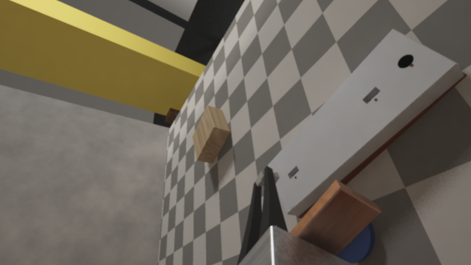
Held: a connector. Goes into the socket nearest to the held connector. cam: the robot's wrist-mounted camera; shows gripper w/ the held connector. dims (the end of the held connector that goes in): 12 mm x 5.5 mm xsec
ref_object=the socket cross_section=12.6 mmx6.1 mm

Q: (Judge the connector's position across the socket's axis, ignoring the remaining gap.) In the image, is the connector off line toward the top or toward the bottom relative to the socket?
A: Toward the bottom
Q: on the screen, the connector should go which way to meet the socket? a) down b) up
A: b
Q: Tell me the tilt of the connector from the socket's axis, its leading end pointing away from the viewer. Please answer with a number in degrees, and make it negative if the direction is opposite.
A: -8
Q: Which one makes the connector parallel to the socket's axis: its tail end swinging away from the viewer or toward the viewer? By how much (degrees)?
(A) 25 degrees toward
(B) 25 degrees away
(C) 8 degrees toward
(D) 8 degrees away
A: C
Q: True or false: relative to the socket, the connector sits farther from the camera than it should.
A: True
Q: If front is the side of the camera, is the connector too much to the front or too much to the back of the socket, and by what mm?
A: Too much to the back, 5 mm.
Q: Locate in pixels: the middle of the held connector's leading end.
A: (276, 179)
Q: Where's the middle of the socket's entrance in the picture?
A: (293, 172)
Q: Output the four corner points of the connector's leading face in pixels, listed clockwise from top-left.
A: (277, 172), (280, 177), (274, 186), (272, 181)
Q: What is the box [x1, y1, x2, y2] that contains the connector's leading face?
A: [272, 172, 280, 186]
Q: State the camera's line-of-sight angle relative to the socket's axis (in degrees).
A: 45 degrees
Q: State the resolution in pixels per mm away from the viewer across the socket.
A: 0.8
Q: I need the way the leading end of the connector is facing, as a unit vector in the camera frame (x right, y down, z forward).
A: [0.86, 0.11, 0.51]
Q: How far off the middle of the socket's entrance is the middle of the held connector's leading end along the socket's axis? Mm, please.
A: 13 mm
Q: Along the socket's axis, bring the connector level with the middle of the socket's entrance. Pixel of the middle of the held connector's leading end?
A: (286, 182)
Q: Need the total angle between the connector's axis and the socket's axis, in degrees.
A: 13 degrees
